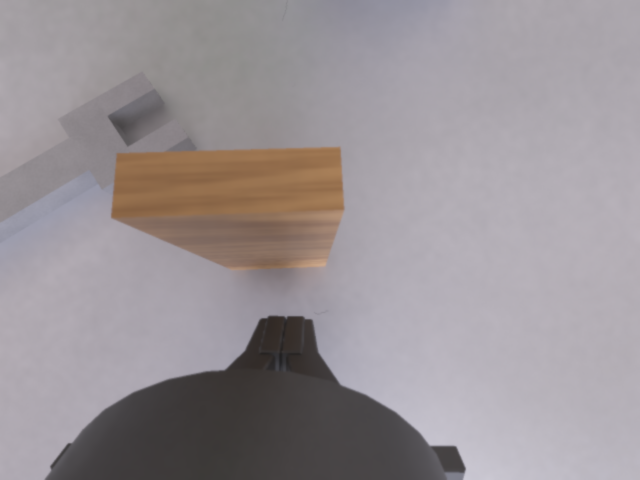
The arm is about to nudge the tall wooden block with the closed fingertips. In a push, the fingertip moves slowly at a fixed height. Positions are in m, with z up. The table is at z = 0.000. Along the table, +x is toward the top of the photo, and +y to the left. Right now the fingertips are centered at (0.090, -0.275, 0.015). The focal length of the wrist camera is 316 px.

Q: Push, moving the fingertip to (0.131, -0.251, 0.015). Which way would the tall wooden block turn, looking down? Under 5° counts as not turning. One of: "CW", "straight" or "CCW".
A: CW

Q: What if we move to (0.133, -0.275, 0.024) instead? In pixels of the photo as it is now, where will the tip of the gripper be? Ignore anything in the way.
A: (286, 217)

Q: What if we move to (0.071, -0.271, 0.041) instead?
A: (265, 400)
